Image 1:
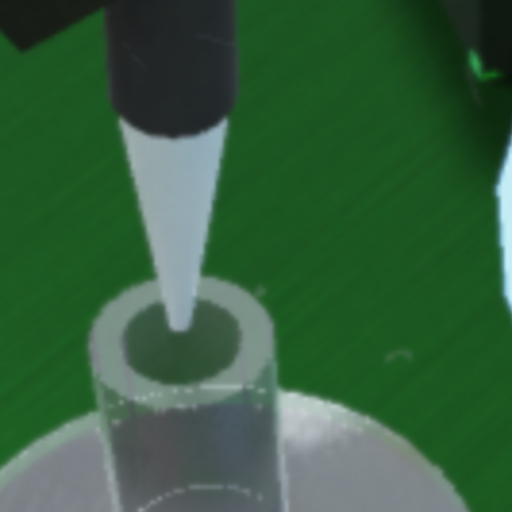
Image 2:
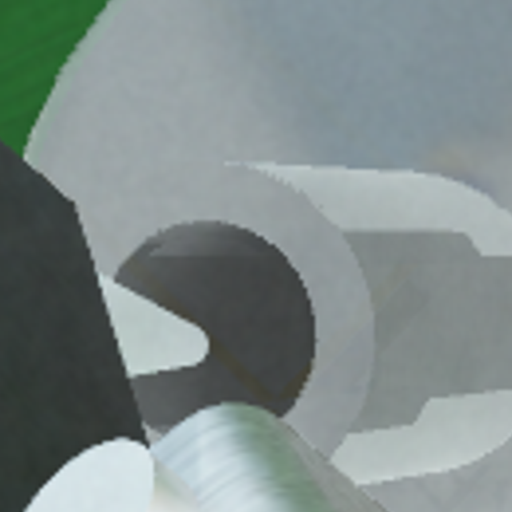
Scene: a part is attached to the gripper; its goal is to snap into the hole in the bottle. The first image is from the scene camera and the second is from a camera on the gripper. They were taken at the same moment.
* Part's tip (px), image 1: (179, 323)
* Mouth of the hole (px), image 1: (181, 340)
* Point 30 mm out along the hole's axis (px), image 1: (156, 128)
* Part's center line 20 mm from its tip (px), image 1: (176, 193)
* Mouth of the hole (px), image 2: (206, 333)
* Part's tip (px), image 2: (189, 345)
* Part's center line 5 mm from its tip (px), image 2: (152, 339)
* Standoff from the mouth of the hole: 2.0 mm
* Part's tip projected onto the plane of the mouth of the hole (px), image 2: (202, 344)
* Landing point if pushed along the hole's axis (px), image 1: (181, 336)

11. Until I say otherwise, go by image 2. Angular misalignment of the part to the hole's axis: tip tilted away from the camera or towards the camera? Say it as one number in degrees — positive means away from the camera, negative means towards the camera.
-1.2

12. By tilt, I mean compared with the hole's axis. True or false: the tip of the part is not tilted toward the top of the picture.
True

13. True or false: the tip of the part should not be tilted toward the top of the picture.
False

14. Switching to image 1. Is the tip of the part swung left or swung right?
It's swung left.

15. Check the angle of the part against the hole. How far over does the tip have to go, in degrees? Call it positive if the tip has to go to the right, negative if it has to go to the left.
+3.2°

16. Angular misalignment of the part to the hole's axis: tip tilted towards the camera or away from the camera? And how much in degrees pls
4.2 degrees away

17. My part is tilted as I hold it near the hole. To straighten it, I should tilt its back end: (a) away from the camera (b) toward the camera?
a
